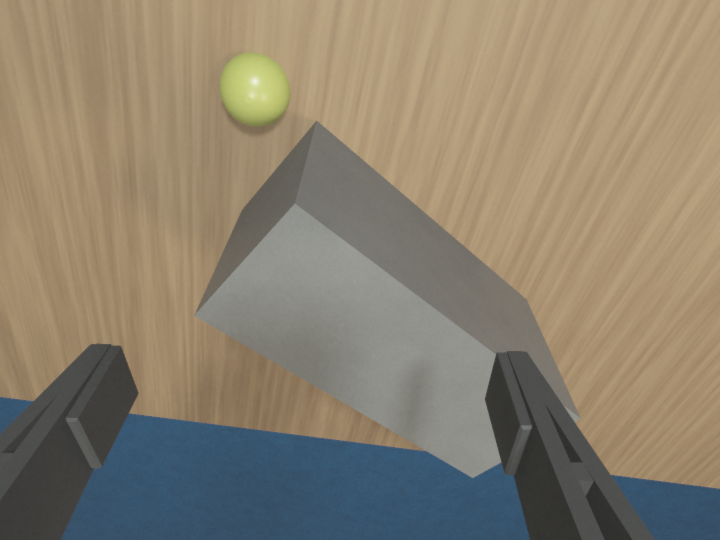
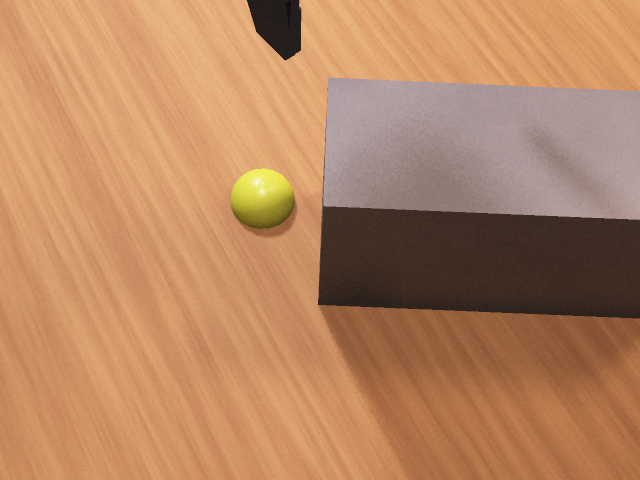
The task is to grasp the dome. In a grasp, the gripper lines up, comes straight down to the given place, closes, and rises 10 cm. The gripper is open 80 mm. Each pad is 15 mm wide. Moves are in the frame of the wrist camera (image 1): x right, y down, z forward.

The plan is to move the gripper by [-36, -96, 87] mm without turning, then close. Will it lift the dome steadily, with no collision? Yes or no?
No
